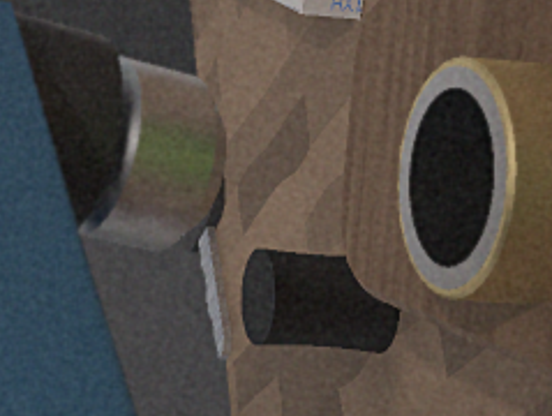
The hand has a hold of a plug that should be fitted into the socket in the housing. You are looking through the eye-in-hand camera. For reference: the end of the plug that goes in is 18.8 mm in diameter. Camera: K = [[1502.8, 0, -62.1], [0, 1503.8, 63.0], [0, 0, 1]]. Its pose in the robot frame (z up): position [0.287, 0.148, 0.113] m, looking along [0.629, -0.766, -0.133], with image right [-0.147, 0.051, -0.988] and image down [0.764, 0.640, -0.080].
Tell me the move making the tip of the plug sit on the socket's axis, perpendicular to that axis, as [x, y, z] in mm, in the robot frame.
[-1.5, -0.1, 0.0]
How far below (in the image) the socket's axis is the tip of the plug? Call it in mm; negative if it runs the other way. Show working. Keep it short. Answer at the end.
Tip at (194, 168), socket at (449, 177)
Gap along the axis ≈ 27.9 mm
Pushed straight in, it lands at (444, 187)
Its miss has a component of 10.5 px down in the image
Scale that way ≈ 9.33 px/mm
Offset = 10.5 / 9.33 = 1.1 mm
Answer: 1.1
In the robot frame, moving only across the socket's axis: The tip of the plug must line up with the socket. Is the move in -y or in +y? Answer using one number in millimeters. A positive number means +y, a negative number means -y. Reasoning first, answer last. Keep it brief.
Move down in the image ≈ -1.1 mm, along [0.74, 0.68, 0.00]
Move away from the camera ≈ -0.9 mm, along [0.68, -0.74, 0.00]
y: -1.1 × 0.68 + -0.9 × -0.74 = -0.1 mm
Answer: -0.1
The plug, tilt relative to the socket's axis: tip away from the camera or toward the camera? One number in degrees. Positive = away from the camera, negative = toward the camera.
9
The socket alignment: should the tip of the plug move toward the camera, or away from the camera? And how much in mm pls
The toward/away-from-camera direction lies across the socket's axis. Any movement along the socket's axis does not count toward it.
0.9 mm toward
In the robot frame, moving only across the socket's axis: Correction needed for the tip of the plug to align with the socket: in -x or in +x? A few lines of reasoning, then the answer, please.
Move down in the image ≈ -1.1 mm, along [0.74, 0.68, 0.00]
Move away from the camera ≈ -0.9 mm, along [0.68, -0.74, 0.00]
x: -1.1 × 0.74 + -0.9 × 0.68 = -1.4 mm
Answer: -x
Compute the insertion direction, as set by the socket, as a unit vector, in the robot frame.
[0.00, 0.00, -1.00]
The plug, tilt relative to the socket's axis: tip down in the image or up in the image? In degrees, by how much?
9° down
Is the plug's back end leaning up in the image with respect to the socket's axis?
Yes
